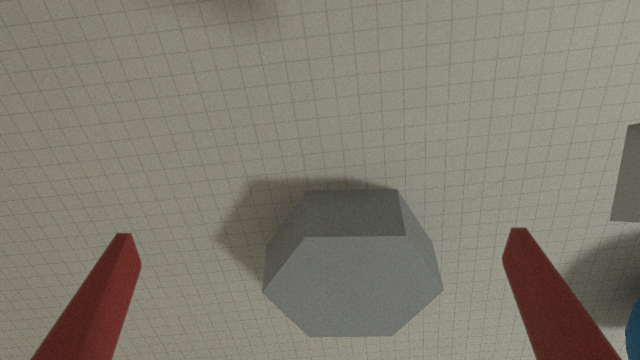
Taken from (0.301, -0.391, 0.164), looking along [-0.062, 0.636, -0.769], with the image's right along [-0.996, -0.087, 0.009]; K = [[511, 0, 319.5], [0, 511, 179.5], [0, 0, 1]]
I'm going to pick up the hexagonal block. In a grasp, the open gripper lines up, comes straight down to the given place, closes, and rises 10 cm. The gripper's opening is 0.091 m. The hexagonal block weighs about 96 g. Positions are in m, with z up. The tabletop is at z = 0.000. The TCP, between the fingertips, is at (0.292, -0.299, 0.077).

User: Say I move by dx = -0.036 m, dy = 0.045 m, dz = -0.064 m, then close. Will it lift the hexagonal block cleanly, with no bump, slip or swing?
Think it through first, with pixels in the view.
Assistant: Open fingertips: (286, 209) and (512, 206)
Their height above the table: 0.013 m
Way in: clear.
The fingers overlap it by 0.014 m from their tips.
They only catch its edge, so the first finger pushes it aside.
Answer: No.
